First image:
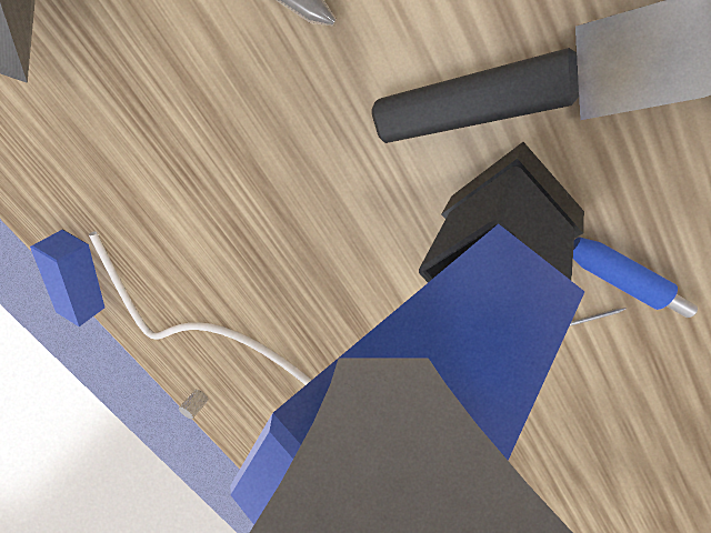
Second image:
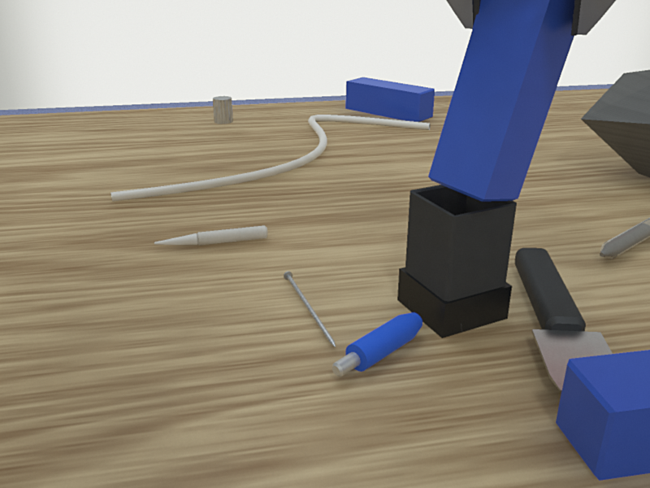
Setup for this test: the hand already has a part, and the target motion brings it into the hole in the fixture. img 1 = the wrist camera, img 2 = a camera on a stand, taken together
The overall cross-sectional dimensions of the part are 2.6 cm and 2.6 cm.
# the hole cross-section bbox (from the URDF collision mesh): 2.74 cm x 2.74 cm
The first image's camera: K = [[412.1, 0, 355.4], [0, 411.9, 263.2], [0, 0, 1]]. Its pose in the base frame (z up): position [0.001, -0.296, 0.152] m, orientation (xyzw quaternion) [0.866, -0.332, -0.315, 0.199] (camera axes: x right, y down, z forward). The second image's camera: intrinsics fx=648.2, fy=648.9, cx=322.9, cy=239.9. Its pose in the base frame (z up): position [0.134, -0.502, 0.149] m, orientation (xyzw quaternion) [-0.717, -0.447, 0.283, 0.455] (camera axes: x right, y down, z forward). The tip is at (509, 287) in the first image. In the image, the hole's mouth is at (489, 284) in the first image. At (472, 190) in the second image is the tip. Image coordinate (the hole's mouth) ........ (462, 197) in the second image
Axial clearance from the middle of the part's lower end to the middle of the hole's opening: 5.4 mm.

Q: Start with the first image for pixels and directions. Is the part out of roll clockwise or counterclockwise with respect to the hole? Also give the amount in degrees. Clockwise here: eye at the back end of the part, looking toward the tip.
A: counterclockwise, 17.3°
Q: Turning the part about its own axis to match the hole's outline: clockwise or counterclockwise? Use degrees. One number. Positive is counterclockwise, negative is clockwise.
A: -17.3
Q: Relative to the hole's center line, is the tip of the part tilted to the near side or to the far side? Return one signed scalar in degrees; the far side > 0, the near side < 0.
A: +9.8
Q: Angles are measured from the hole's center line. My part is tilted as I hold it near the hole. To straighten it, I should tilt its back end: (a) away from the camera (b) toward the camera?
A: a
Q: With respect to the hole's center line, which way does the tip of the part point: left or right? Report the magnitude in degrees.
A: right, 11.9°
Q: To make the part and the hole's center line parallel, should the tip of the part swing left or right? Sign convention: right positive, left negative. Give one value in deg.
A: -11.9
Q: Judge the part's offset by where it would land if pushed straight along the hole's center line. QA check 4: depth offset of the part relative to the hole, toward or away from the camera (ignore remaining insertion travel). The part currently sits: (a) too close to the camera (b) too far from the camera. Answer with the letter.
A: a
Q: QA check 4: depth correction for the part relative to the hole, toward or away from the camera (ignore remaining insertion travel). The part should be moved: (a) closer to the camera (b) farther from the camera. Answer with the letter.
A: b
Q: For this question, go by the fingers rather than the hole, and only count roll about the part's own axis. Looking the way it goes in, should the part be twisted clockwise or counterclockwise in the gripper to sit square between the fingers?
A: It should be twisted counterclockwise in the gripper.
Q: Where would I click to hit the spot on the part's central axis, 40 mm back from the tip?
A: (446, 366)
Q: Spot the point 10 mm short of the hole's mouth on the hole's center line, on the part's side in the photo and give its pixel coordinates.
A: (482, 305)
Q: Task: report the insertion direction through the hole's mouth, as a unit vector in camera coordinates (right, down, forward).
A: [0.41, -0.55, 0.72]
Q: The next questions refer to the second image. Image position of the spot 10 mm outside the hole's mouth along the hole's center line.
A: (464, 173)
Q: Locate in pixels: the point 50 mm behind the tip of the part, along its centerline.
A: (514, 61)
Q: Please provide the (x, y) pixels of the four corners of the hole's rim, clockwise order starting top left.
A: (414, 191), (468, 181), (511, 202), (455, 214)
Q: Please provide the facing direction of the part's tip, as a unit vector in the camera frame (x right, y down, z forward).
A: [-0.24, 0.92, 0.30]
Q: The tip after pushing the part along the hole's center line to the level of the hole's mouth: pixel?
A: (471, 203)
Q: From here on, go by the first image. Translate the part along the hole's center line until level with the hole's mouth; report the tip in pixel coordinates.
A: (512, 276)
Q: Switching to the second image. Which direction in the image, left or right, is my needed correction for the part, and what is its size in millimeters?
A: Left, 4 mm
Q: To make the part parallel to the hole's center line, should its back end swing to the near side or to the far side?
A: near side
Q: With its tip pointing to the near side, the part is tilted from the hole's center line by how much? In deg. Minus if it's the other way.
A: +10.1
